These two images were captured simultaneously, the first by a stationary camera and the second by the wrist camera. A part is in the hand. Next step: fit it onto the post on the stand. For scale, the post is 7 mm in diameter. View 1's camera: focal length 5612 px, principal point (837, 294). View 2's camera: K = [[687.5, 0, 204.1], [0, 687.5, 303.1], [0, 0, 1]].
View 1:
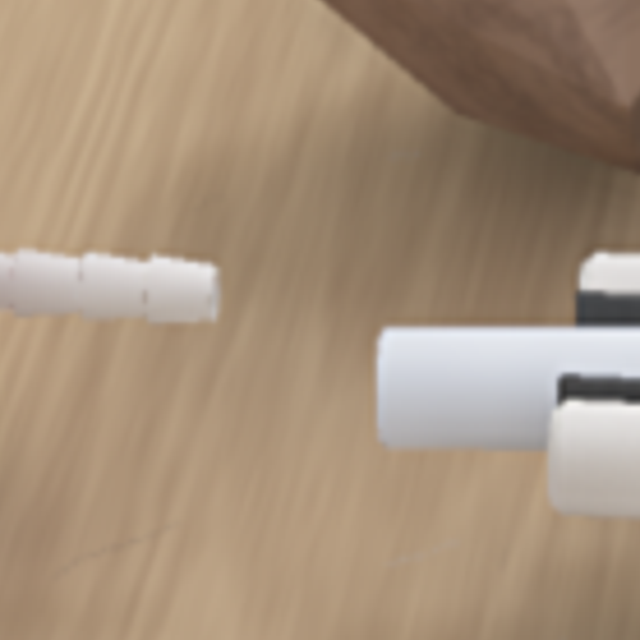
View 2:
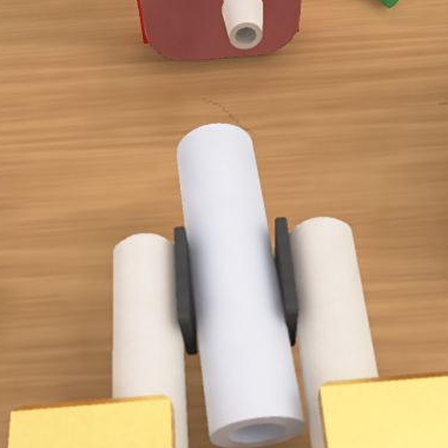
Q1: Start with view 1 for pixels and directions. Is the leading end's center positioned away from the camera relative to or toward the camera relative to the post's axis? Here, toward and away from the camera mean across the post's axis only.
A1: toward
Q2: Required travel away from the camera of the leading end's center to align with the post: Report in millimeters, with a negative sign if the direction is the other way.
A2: 2
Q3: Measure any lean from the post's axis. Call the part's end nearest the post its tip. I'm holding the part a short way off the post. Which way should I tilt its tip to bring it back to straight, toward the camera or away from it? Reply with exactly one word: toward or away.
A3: away
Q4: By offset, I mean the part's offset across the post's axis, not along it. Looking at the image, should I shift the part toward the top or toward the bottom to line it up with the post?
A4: Shift it toward the top of the image.
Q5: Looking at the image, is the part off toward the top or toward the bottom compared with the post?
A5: It's off toward the bottom of the image.
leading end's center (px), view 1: (383, 388)
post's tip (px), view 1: (215, 293)
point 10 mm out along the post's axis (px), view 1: (312, 298)
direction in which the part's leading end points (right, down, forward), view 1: [-1.00, 0.00, 0.03]
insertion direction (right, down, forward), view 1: [-1.00, -0.05, 0.07]
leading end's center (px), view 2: (214, 149)
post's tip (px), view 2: (245, 35)
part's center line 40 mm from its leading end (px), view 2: (249, 378)
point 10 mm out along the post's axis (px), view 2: (250, 80)
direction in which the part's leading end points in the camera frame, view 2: [-0.11, -0.87, 0.48]
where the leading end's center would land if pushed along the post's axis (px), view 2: (207, 67)
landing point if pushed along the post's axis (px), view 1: (207, 379)
